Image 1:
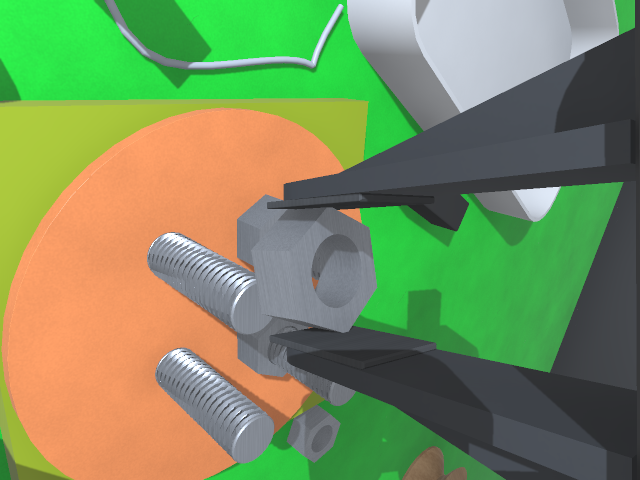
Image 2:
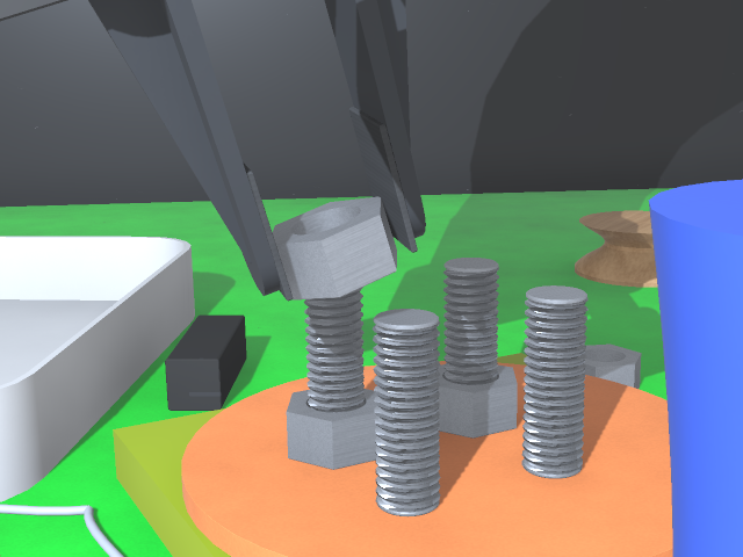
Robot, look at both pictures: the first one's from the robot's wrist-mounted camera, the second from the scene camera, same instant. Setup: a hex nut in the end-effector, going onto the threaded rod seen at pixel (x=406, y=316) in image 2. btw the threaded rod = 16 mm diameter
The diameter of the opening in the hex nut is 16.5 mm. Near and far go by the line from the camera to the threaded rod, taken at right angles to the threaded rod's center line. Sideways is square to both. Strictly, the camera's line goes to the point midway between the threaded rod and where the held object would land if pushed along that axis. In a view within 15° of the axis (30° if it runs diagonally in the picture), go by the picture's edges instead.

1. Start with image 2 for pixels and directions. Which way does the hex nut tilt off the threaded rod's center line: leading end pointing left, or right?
Right
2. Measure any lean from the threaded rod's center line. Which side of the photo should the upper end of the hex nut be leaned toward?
The right.
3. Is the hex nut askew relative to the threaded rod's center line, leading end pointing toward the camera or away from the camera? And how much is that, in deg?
Away, 6°
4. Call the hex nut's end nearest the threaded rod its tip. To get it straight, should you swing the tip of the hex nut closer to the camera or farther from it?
closer
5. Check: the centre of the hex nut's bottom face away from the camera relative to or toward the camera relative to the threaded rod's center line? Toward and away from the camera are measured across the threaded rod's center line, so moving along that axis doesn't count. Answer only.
Toward
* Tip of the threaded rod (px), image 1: (256, 308)
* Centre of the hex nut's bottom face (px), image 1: (296, 268)
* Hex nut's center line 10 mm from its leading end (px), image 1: (326, 270)
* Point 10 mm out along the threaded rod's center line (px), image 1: (280, 323)
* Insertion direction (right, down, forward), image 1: [-0.69, -0.28, 0.66]
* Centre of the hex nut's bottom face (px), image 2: (343, 275)
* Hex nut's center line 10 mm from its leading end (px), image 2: (330, 234)
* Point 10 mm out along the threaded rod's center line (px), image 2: (405, 275)
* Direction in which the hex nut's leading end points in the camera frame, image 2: [0.28, 0.91, 0.32]
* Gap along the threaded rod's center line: 11.1 mm
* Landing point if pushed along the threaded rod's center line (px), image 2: (344, 322)
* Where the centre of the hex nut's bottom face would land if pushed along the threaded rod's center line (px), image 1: (268, 254)
